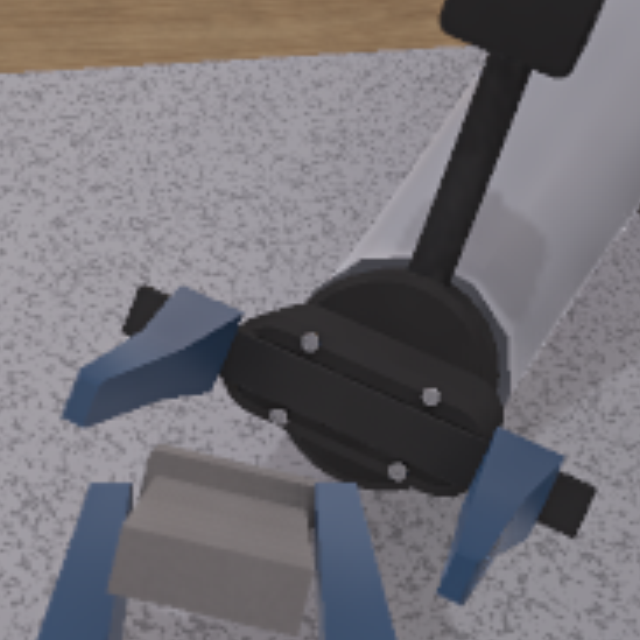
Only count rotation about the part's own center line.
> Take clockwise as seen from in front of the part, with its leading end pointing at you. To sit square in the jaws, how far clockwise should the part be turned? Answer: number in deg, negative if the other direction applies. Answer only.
13

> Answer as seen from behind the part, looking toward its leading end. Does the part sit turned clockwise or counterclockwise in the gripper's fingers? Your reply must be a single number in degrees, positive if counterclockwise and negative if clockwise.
-13

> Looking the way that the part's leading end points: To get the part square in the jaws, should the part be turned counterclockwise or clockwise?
Counterclockwise

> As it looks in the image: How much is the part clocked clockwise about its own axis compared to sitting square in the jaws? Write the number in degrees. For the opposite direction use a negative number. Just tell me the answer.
13
